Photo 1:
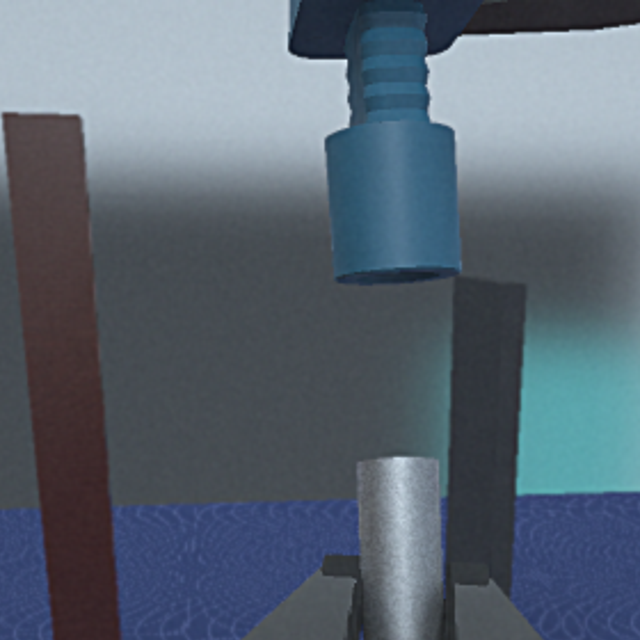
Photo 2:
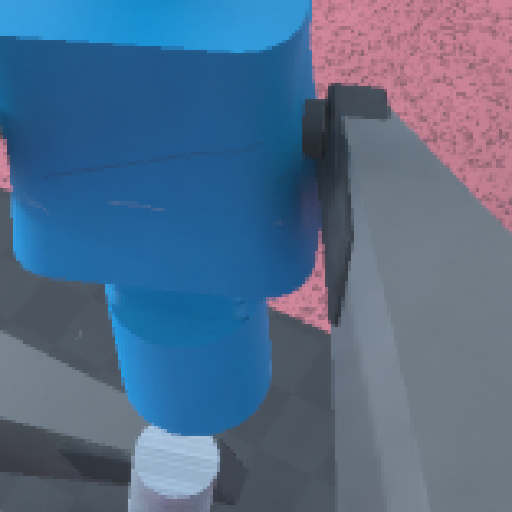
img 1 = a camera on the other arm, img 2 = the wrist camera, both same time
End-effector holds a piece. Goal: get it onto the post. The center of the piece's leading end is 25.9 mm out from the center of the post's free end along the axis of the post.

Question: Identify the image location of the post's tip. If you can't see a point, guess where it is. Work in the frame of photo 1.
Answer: [397, 462]

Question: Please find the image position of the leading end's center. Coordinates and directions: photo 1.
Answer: [397, 277]

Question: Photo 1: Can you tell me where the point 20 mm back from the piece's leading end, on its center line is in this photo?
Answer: [389, 124]

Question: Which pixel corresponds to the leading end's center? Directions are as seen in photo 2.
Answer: [197, 372]

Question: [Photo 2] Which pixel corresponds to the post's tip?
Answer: [176, 457]

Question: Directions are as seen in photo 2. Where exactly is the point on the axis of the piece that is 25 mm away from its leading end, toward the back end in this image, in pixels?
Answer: [179, 243]

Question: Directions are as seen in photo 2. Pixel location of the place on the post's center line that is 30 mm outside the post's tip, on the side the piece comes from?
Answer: [194, 345]

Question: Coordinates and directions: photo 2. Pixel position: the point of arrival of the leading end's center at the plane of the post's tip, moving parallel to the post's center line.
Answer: [181, 466]

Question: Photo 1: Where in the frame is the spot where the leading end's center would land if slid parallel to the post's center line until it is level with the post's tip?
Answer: [404, 463]

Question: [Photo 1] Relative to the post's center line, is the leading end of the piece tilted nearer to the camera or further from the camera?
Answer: Further

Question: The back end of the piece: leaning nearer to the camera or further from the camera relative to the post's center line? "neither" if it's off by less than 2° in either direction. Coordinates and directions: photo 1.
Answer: Nearer

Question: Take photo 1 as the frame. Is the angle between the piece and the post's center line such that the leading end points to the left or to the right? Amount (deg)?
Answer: 1° right
